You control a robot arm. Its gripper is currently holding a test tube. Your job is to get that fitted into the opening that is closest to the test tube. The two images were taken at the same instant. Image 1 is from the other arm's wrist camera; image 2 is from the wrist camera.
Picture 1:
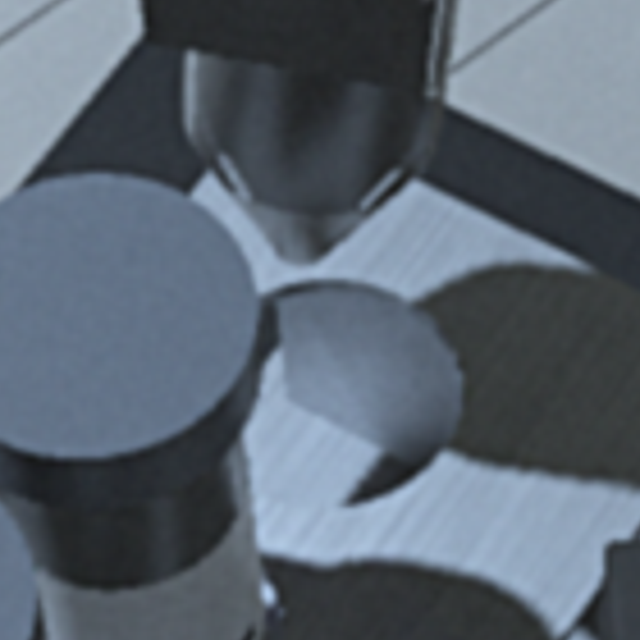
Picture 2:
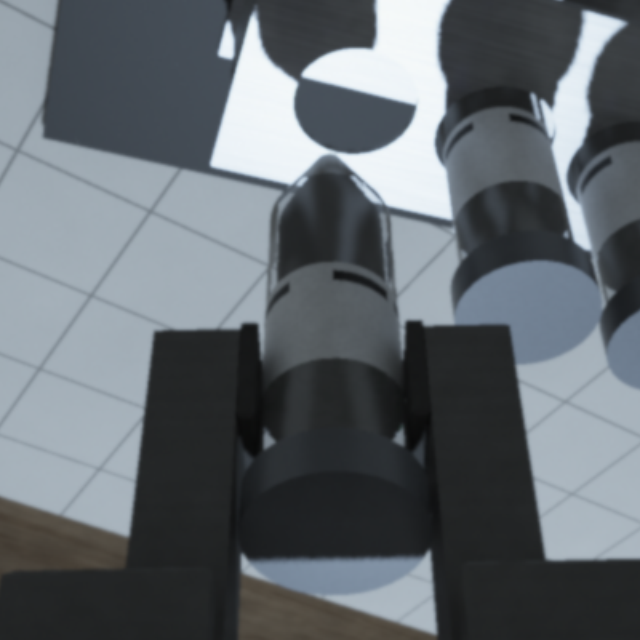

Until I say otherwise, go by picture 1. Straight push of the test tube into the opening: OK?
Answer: Not yet. Swing the test tube's back end 6° left, pivoting on its tip. Move the test tube 1.0 mm right and 5.3 mm towards the camera. Then push it straight in.
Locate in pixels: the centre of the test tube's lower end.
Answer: [300, 241]
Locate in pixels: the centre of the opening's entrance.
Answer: [326, 392]
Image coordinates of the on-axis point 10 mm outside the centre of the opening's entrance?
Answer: [320, 318]
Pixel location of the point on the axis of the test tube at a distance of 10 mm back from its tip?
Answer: [308, 162]
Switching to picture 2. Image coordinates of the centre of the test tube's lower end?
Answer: [329, 165]
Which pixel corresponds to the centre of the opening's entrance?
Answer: [355, 104]
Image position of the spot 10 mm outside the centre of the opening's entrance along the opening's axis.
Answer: [357, 141]
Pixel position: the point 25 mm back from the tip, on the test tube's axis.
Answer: [330, 259]
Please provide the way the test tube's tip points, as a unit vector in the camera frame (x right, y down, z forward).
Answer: [-0.02, -0.68, 0.73]
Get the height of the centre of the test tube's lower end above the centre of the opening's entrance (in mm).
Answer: 12.5
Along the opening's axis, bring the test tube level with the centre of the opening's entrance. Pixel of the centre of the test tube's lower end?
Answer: [327, 118]
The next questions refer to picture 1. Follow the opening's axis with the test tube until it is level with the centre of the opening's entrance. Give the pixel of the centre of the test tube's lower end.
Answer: [308, 335]
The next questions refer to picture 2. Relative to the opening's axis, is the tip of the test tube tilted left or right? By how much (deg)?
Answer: 0°
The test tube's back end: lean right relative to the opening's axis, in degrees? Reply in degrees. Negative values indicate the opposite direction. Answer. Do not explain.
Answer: 0
